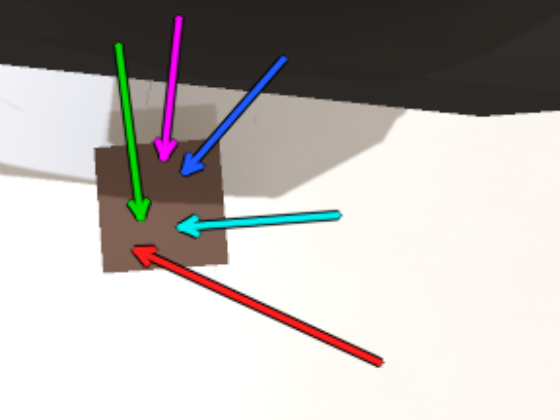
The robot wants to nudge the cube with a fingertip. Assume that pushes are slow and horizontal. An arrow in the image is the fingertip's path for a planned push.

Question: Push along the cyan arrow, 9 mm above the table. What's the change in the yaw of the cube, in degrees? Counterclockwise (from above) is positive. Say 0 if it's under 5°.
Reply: -22
